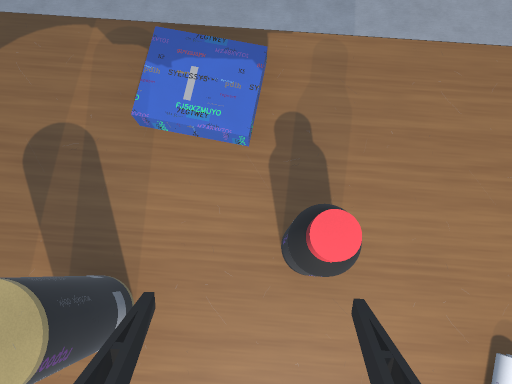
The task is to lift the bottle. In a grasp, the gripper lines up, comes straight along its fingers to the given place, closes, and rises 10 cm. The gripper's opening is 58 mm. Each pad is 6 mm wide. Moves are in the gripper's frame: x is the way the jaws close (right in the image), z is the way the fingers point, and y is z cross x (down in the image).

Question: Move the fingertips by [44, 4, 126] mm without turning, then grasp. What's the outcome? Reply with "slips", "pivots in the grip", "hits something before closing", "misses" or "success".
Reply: misses

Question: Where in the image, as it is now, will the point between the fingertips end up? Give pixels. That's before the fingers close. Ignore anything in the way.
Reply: [331, 170]

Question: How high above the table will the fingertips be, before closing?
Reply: 90 mm

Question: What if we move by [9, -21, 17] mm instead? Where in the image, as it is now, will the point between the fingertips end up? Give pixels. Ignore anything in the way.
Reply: [286, 214]

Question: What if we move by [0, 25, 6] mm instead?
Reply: [252, 350]
